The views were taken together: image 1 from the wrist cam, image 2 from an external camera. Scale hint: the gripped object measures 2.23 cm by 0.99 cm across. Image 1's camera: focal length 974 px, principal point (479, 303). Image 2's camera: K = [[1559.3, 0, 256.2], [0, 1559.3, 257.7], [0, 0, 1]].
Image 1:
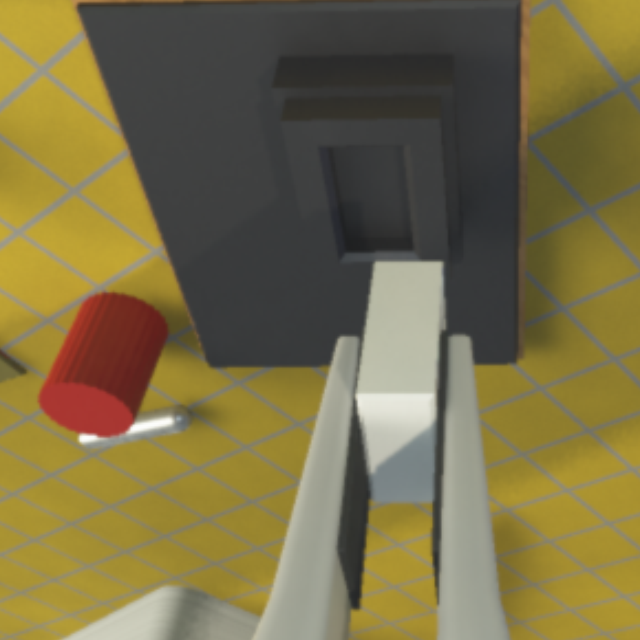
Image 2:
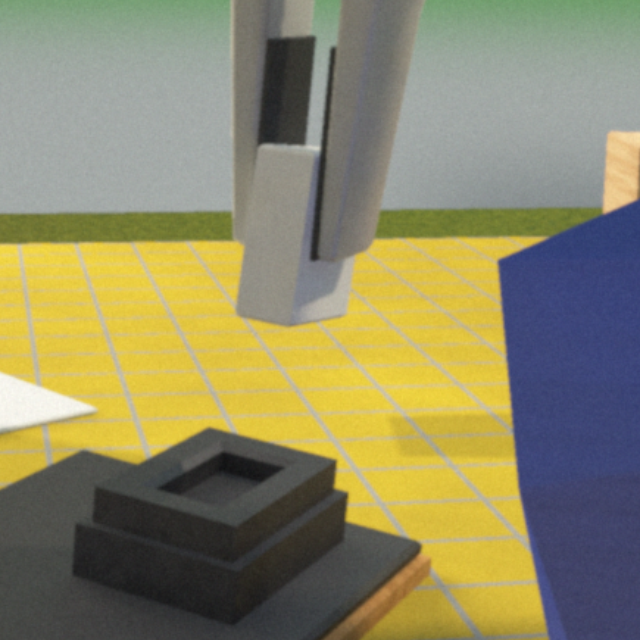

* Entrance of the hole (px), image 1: (372, 207)
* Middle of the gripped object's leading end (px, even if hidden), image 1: (413, 314)
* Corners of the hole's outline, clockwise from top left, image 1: (326, 152), (402, 150), (413, 256), (345, 257)
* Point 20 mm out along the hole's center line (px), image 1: (363, 289)
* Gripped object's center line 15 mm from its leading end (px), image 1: (407, 384)
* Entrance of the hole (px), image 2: (221, 472)
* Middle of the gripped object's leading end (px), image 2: (291, 317)
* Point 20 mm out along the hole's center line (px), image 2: (231, 359)
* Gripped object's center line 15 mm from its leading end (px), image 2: (304, 227)
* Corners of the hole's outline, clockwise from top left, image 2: (150, 484), (223, 444), (287, 461), (219, 503)
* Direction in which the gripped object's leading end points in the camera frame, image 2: [-0.14, 0.98, 0.11]
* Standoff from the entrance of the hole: 28.4 mm
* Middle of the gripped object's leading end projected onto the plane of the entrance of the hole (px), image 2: (276, 479)
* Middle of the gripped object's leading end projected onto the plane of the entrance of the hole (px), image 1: (421, 193)

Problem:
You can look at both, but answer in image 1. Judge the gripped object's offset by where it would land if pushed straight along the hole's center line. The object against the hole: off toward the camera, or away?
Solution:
toward the camera

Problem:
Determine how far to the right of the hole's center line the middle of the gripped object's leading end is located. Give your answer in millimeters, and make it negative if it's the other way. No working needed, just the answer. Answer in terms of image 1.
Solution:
8.3

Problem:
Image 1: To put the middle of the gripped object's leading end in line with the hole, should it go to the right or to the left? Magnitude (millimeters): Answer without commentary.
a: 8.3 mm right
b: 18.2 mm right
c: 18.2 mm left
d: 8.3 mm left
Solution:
d

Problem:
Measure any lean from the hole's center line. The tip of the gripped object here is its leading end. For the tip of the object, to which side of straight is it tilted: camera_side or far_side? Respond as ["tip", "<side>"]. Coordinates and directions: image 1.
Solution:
["tip", "far_side"]

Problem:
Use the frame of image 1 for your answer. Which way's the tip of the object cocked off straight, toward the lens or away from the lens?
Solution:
Away

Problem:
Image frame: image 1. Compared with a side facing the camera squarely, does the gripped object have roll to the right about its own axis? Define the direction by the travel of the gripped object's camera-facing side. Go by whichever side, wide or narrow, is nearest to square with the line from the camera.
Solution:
No

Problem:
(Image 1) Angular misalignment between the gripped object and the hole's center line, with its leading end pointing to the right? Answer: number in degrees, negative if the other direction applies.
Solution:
1

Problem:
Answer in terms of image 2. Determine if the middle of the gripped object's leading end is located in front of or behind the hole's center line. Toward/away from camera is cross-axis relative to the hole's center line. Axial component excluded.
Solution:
In front

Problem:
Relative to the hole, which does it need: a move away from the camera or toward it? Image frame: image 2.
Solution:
away
